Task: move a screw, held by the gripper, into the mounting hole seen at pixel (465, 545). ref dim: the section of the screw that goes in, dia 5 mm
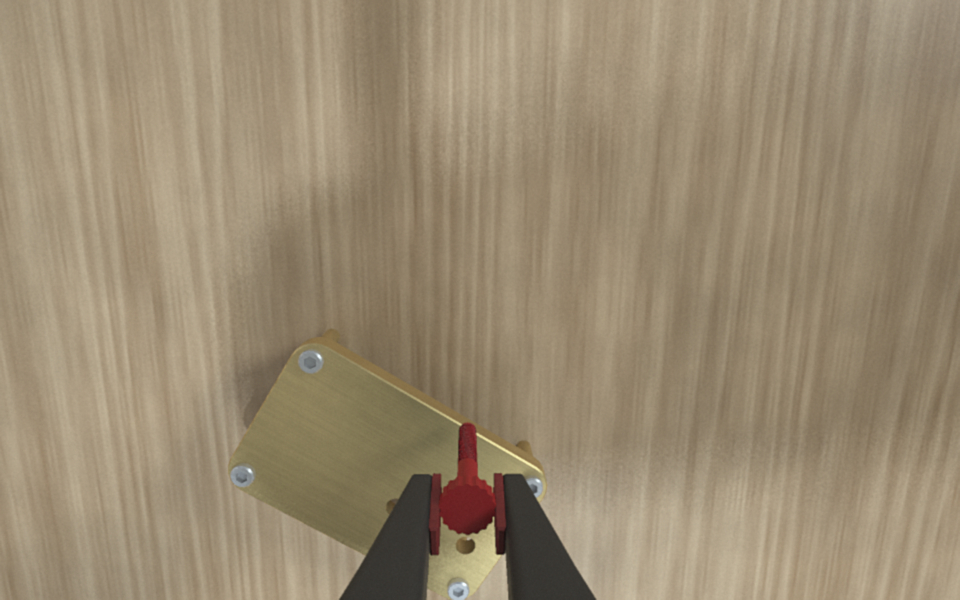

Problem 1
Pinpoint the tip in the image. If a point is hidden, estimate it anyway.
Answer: (467, 430)

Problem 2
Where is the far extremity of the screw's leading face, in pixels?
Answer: (467, 438)

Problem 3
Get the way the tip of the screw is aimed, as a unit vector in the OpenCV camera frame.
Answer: [-0.02, -0.22, 0.98]

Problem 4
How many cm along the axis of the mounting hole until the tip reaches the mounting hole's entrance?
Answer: 0.52 cm

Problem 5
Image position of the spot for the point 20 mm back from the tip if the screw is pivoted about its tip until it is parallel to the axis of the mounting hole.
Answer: (467, 467)

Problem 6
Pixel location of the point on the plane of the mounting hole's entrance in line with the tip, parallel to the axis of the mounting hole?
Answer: (467, 422)

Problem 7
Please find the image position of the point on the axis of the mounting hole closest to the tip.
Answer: (465, 557)

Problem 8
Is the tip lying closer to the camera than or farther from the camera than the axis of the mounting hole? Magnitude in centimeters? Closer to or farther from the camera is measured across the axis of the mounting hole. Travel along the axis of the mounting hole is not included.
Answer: 3.95 cm closer

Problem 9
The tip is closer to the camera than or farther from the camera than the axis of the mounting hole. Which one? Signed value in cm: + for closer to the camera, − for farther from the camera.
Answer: 3.95

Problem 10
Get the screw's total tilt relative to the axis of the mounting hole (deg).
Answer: 0

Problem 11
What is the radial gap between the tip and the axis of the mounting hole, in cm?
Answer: 3.95
